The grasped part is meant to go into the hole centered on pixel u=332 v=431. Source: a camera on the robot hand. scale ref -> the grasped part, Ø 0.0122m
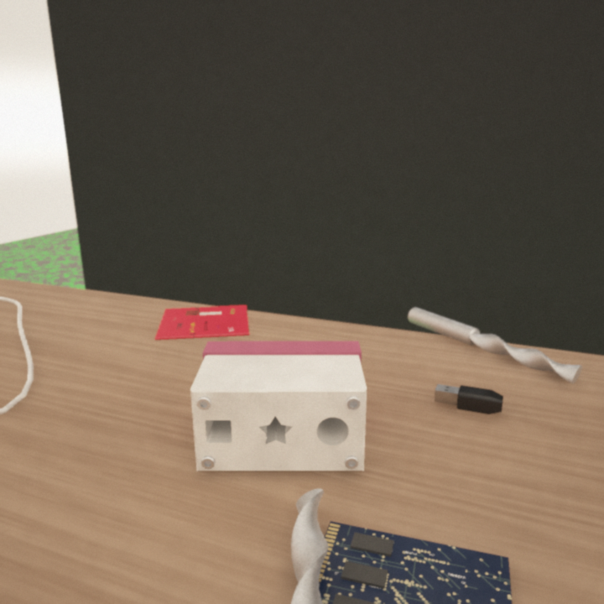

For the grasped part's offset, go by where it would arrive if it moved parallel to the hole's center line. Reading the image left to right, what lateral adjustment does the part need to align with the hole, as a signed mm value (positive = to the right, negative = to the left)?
+10.2 mm

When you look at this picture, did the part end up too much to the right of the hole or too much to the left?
left

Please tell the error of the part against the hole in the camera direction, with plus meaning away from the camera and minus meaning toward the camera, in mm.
+9.3 mm

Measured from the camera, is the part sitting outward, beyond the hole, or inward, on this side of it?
Outward
